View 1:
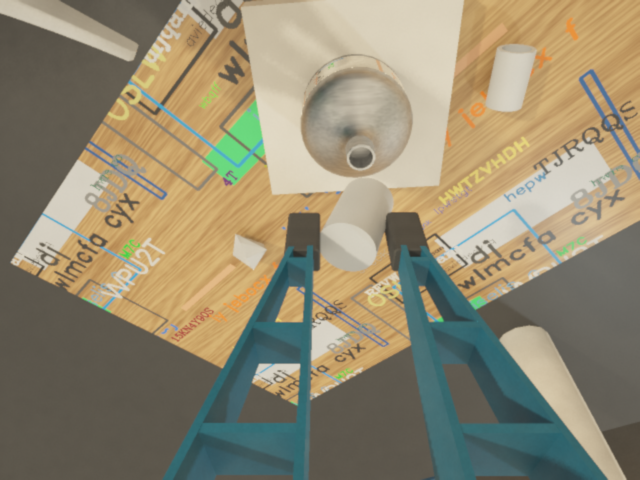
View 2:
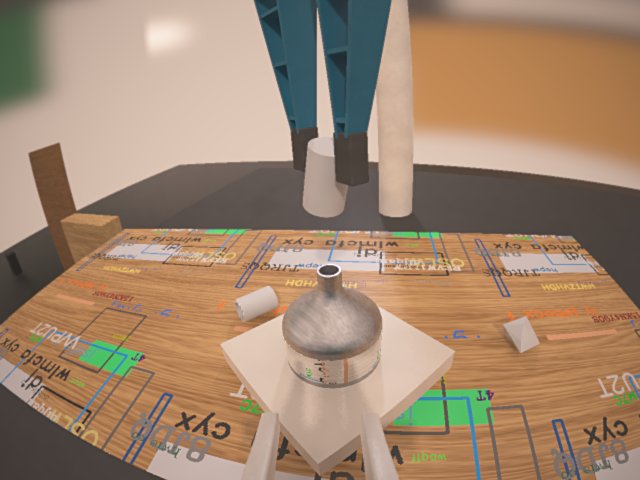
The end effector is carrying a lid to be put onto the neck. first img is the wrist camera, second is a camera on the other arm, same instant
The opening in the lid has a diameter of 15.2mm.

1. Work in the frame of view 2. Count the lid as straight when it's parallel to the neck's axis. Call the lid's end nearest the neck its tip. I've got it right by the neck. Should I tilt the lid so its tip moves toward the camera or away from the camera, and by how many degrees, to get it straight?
Tip toward the camera, 16°
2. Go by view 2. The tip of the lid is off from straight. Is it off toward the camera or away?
away
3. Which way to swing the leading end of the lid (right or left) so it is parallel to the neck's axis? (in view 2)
Right
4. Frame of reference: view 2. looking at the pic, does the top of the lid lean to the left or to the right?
right
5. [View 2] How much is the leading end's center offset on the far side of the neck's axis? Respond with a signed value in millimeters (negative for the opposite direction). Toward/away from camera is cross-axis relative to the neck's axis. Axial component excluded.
-0.4
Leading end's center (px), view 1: (367, 200)
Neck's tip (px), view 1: (361, 158)
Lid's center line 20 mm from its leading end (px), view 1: (354, 229)
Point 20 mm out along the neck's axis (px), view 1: (364, 180)
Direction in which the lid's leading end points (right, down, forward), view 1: [0.32, -0.58, 0.75]
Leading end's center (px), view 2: (323, 205)
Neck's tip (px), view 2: (328, 270)
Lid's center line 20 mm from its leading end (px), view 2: (328, 168)
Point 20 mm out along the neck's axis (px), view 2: (326, 235)
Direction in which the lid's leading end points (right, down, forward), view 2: [-0.10, 0.75, 0.66]
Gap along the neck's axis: 36.4 mm
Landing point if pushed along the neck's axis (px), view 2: (327, 270)
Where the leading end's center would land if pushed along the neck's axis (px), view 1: (361, 156)
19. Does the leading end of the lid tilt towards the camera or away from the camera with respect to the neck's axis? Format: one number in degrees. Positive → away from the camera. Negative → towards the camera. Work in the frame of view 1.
+4
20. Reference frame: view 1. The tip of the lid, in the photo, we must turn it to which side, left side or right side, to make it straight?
left
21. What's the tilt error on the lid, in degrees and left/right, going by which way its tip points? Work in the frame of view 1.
18° right
